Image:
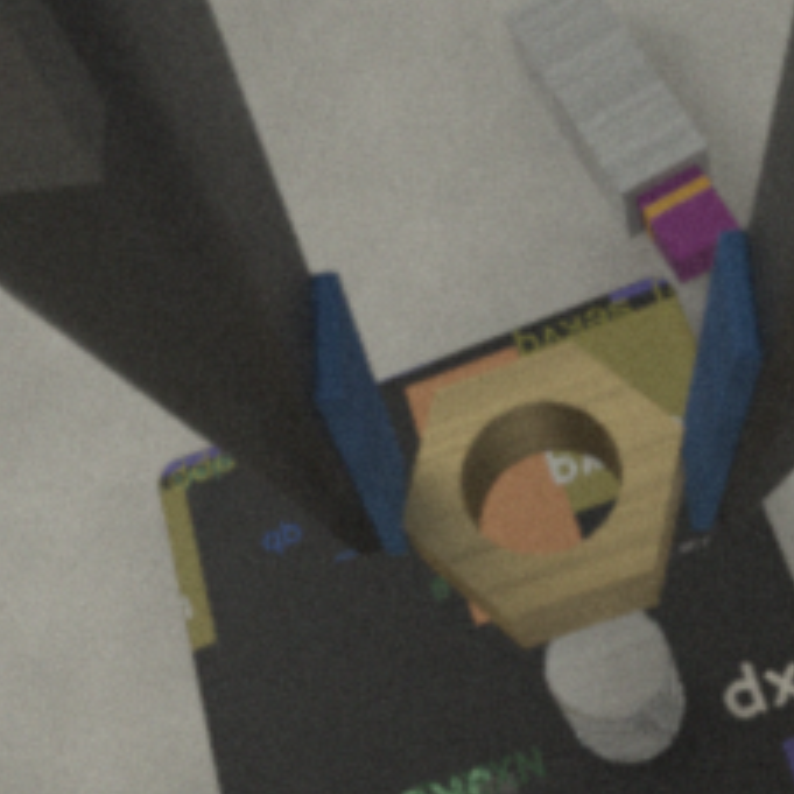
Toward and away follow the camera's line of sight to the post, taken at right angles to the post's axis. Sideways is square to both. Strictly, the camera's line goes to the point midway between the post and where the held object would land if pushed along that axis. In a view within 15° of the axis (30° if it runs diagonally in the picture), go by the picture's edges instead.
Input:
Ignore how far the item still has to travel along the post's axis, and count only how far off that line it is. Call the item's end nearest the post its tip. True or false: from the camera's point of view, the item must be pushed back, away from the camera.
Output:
False

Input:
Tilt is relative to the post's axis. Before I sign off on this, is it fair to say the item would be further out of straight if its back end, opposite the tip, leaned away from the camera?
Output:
No
